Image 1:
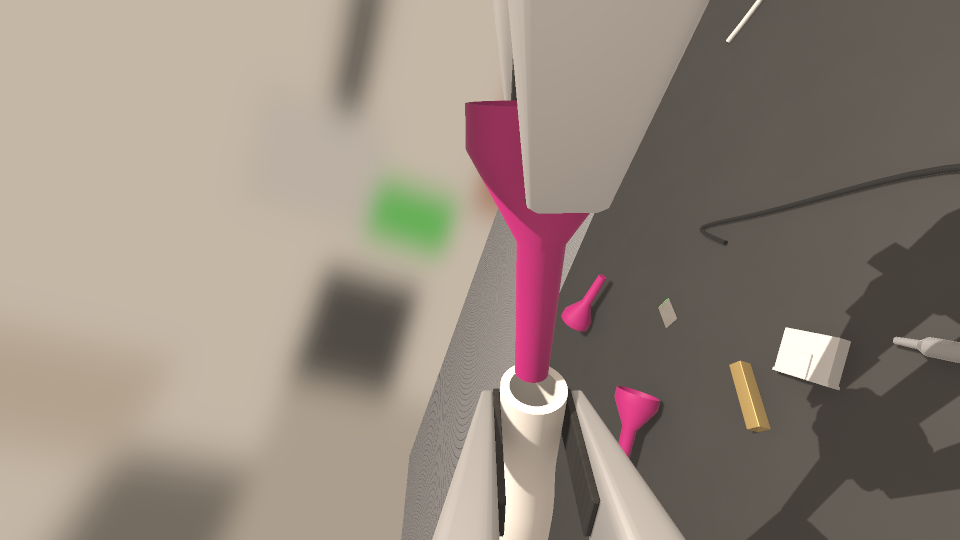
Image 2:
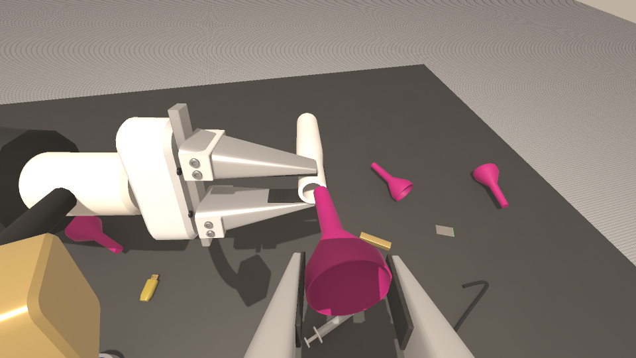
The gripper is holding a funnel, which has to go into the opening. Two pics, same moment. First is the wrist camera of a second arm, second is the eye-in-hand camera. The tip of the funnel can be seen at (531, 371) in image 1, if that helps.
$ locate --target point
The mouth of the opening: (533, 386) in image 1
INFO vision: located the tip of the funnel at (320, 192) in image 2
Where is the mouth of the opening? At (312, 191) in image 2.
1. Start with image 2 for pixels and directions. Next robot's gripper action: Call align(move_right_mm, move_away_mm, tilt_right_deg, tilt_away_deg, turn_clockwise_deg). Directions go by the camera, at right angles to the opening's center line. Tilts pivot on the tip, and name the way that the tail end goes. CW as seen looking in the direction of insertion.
align(-5.5, -0.6, -5, -1, 0)
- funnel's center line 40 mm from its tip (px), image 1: (540, 253)
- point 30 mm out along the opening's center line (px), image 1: (542, 306)
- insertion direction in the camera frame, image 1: [0.00, 0.86, 0.52]
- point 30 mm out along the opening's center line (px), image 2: (315, 220)
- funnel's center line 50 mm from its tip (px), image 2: (336, 244)
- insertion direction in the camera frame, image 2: [-0.06, -0.52, 0.85]
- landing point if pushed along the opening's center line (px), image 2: (320, 191)
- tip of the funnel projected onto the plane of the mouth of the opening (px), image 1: (531, 372)
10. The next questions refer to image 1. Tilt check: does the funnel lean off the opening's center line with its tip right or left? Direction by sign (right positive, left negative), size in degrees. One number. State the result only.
1
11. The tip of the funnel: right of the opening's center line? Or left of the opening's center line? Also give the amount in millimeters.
left, 1 mm
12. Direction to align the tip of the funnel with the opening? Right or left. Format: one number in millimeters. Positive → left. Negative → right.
-1
